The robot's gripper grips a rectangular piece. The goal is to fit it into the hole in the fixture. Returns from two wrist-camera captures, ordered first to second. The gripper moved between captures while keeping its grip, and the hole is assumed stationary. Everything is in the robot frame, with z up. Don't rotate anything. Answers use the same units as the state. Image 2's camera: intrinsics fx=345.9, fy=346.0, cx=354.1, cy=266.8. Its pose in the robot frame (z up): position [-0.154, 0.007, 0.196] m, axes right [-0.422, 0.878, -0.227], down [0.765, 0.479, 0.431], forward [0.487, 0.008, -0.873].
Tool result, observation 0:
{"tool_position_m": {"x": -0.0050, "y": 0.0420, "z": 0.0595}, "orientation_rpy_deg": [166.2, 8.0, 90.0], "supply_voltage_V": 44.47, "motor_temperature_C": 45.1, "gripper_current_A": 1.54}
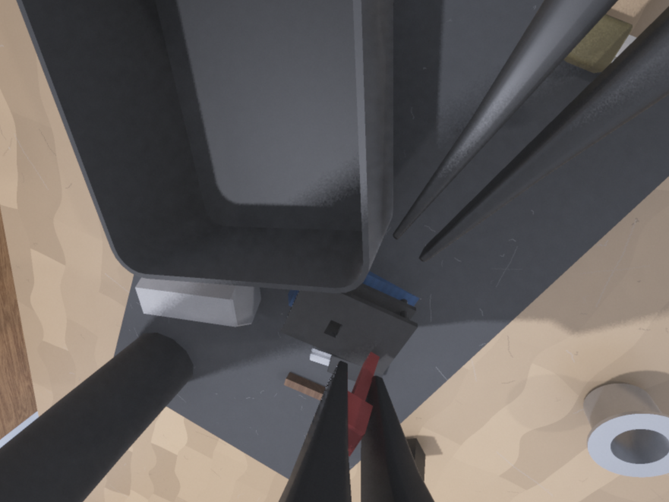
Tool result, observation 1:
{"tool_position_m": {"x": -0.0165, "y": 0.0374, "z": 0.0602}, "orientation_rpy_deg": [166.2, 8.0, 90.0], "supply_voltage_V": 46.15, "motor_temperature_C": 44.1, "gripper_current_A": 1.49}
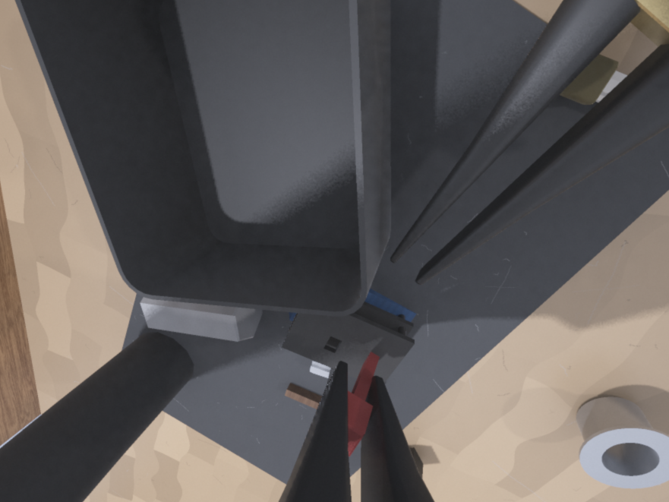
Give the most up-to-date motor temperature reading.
44.1 C
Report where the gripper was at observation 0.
{"x": -0.0050, "y": 0.0420, "z": 0.0595}
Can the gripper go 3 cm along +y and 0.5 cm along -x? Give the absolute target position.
{"x": -0.0215, "y": 0.0674, "z": 0.0602}
